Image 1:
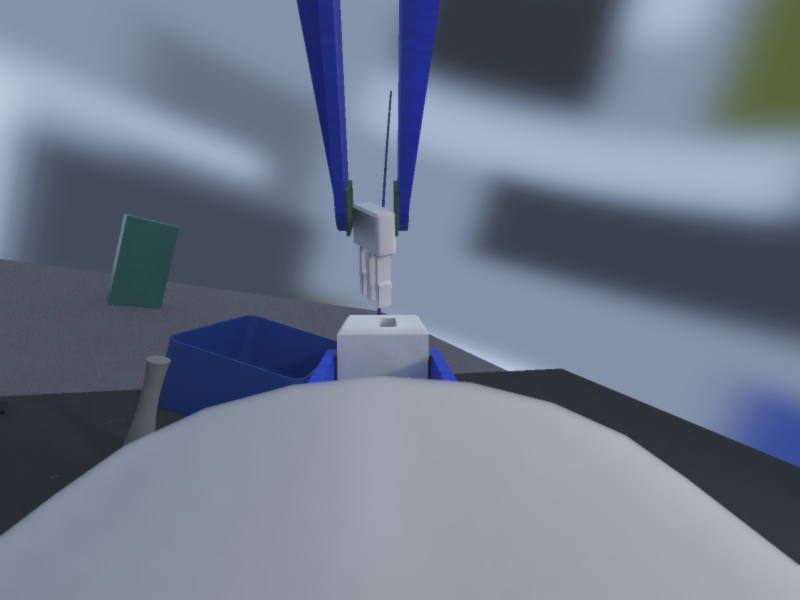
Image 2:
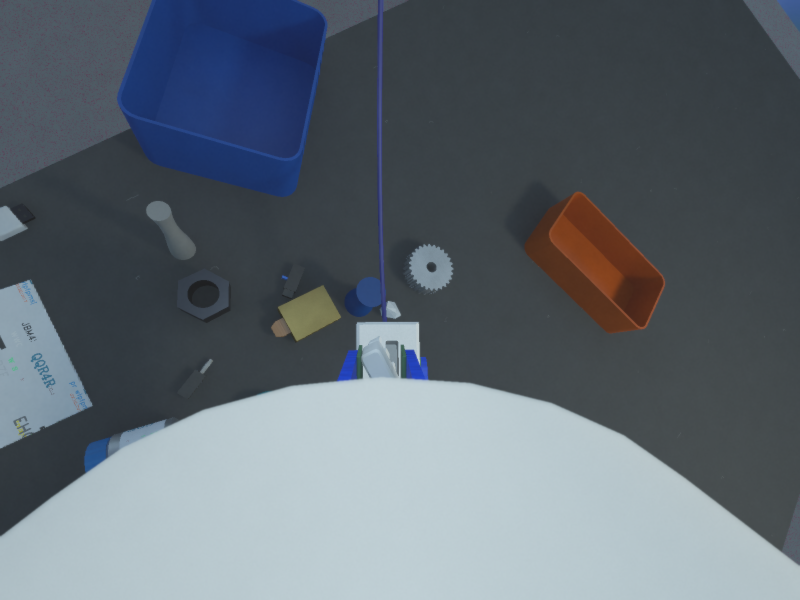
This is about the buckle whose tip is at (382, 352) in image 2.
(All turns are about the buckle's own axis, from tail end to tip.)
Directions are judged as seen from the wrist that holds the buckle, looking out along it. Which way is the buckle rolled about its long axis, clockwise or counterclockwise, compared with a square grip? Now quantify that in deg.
27° counterclockwise

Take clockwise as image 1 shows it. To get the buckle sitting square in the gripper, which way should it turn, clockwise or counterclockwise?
Clockwise

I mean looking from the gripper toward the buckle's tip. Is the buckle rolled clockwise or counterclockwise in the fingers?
Counterclockwise
